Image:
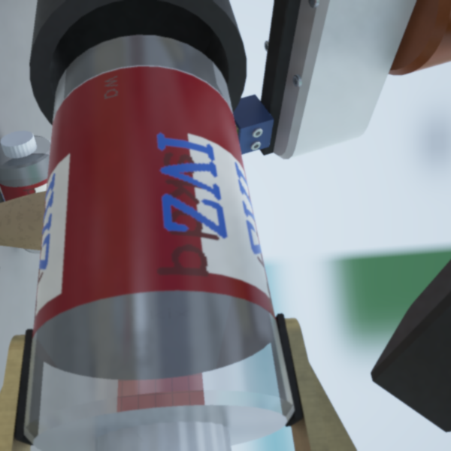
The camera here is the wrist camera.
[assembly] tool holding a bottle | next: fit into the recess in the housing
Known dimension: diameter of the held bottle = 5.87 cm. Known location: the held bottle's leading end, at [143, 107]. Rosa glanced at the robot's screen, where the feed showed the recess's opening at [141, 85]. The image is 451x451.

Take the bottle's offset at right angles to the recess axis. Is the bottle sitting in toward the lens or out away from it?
out

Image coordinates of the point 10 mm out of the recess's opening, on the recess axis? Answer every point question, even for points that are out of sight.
[143, 103]

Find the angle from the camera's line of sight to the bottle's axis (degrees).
42.1°

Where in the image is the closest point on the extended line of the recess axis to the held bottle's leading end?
[143, 105]

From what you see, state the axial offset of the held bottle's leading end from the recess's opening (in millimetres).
11 mm

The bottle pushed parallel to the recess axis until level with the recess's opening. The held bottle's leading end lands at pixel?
[141, 87]

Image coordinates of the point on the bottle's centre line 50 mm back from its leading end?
[150, 229]

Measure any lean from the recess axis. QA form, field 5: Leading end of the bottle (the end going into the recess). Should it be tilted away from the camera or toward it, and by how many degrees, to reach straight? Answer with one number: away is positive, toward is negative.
2.3°

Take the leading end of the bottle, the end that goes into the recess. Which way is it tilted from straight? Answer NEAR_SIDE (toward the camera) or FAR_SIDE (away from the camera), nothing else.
NEAR_SIDE
